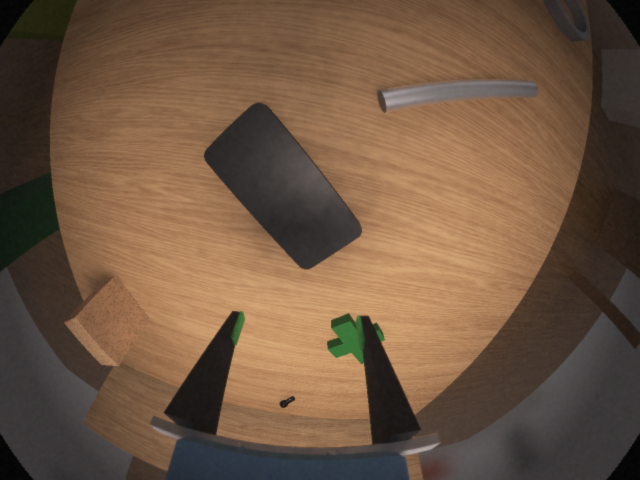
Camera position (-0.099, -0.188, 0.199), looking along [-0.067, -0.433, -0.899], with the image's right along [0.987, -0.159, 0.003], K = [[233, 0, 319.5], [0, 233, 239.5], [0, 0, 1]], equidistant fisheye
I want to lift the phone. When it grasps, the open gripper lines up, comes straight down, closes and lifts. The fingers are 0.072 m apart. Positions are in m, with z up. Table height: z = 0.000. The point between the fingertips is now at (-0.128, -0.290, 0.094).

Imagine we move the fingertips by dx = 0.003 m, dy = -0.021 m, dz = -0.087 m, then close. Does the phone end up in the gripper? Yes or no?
No

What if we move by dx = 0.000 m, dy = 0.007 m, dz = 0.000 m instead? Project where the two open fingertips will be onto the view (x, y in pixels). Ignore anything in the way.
(240, 306) and (355, 310)

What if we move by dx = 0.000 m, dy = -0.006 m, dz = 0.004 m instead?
(246, 326) and (357, 329)

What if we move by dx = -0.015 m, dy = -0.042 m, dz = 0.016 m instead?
(241, 369) and (340, 375)

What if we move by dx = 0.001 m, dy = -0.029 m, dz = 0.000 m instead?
(260, 343) and (360, 345)
